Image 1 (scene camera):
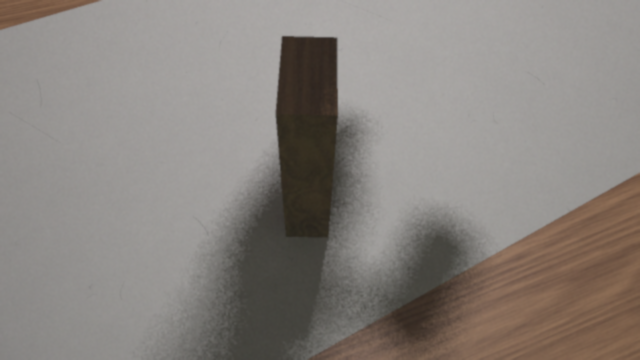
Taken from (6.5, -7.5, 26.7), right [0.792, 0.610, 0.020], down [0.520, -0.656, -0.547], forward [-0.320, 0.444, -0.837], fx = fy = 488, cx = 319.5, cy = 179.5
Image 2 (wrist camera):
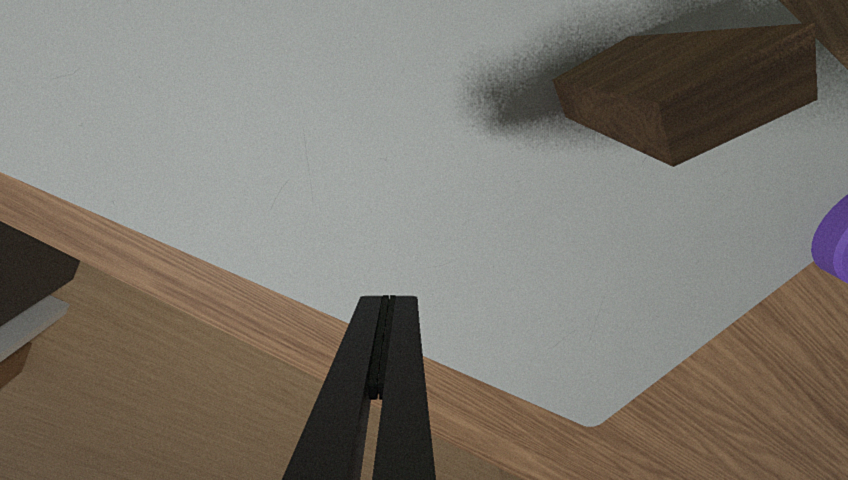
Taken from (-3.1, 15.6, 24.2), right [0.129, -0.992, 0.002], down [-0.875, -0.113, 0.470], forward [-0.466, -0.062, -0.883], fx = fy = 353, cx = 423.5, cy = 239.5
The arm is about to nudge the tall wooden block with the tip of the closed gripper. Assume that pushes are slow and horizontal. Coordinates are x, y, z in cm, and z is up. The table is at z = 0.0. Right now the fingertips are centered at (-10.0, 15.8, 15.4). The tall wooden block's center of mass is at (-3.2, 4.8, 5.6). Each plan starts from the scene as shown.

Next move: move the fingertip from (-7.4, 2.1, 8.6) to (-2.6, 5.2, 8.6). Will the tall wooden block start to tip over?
Yes.

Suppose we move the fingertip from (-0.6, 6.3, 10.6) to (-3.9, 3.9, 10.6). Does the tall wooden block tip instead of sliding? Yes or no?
Yes

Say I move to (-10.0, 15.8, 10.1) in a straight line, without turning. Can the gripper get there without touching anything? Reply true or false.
true

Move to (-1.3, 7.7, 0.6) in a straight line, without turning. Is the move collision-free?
No
